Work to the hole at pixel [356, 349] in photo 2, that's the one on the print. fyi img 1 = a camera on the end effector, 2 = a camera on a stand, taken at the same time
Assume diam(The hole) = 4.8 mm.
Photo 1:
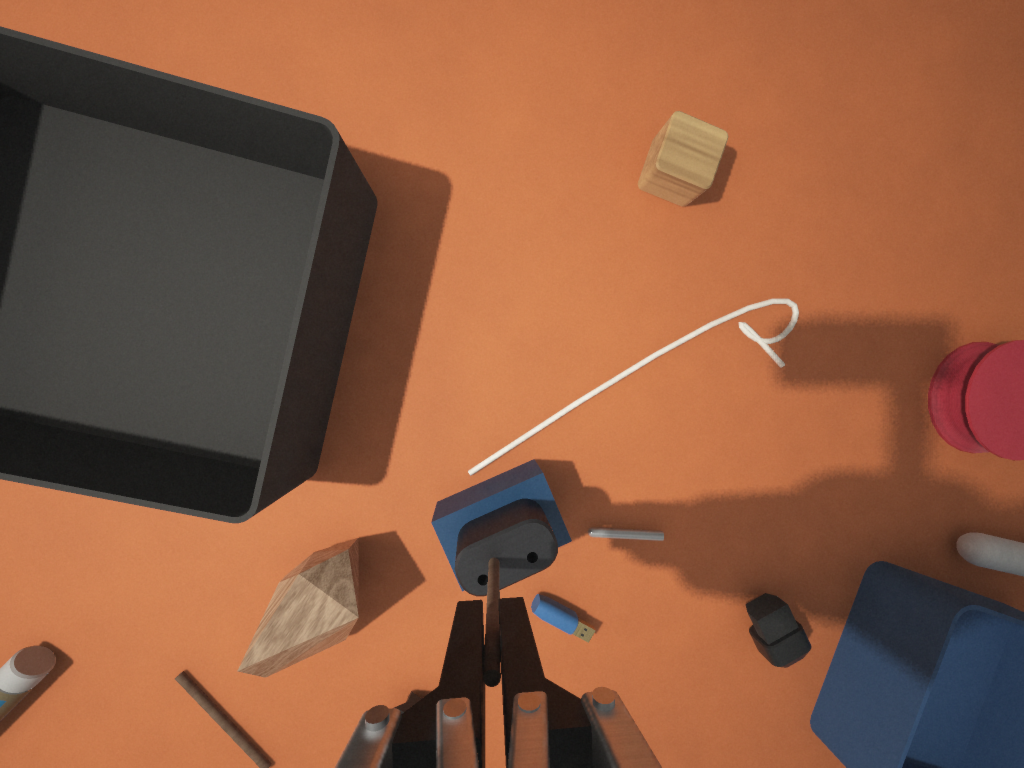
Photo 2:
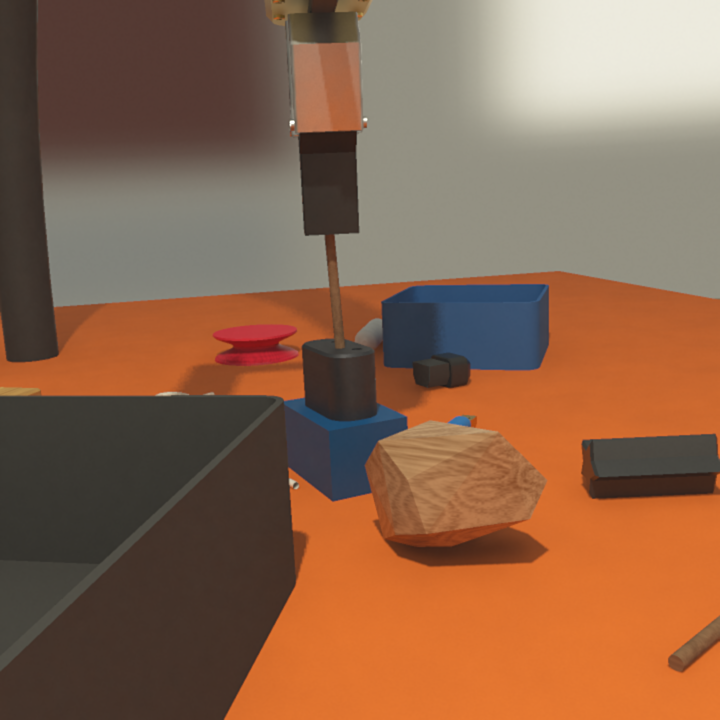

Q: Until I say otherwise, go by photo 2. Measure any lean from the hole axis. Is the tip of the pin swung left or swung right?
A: It's swung right.
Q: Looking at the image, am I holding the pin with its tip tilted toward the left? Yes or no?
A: No
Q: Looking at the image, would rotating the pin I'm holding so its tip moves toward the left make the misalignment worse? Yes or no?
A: No
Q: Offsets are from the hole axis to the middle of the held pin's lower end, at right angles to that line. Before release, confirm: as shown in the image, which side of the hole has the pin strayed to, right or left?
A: Left
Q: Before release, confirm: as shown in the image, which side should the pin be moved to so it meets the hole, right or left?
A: Right
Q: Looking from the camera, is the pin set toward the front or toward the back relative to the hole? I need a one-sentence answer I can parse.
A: It is set toward the back.
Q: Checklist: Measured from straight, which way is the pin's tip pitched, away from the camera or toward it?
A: The tip is pitched 3° away from the camera.
